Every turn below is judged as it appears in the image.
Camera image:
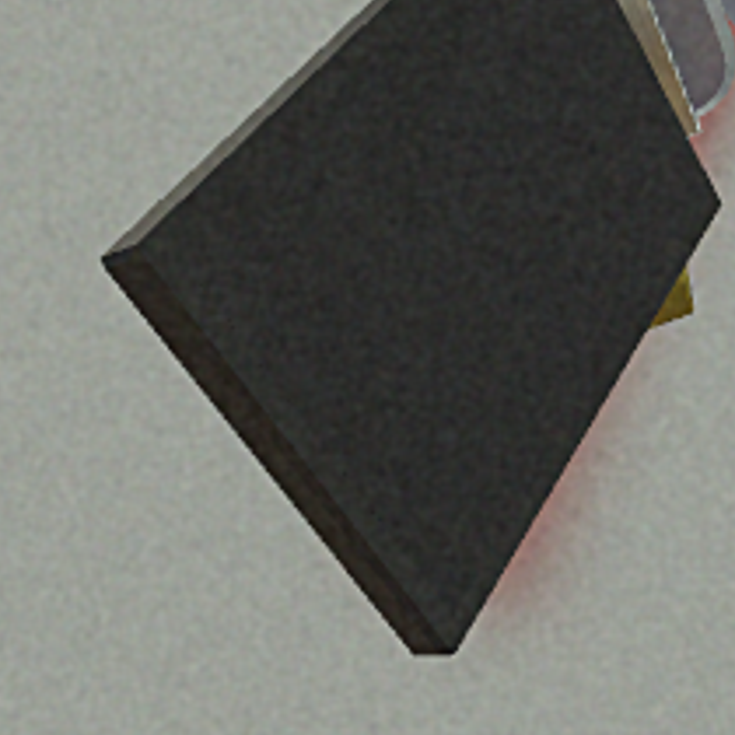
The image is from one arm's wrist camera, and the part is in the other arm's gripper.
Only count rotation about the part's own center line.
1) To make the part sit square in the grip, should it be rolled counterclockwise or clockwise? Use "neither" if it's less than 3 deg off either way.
clockwise
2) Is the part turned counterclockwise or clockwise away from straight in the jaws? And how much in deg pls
counterclockwise, 6 deg
